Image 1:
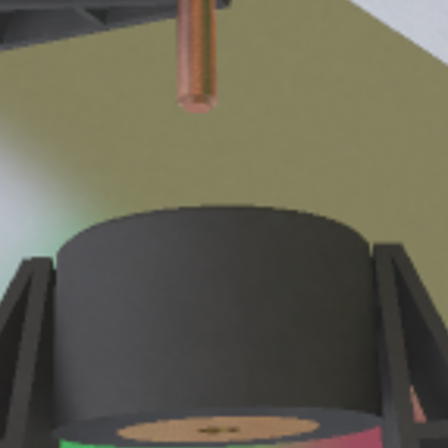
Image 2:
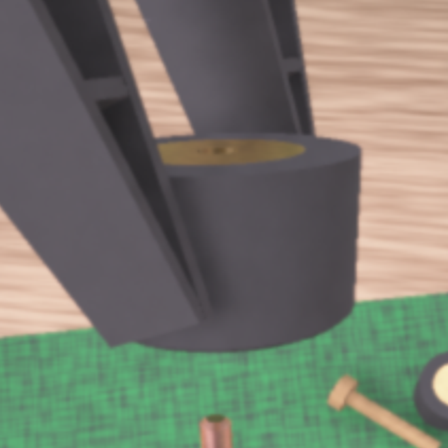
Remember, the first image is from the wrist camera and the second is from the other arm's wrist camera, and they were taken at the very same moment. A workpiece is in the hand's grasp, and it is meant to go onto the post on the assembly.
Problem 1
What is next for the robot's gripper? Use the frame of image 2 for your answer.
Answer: Shift the workpiece 2 mm left and 1 mm toward the camera. Then slide it straight on.
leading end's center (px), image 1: (214, 252)
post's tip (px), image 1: (197, 108)
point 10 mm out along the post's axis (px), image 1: (199, 184)
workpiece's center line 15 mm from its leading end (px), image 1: (217, 378)
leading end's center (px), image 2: (225, 305)
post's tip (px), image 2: (215, 418)
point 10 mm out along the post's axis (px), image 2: (211, 359)
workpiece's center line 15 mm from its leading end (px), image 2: (220, 197)
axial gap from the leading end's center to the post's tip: 18 mm
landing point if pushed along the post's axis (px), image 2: (231, 416)
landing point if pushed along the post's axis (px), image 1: (211, 114)
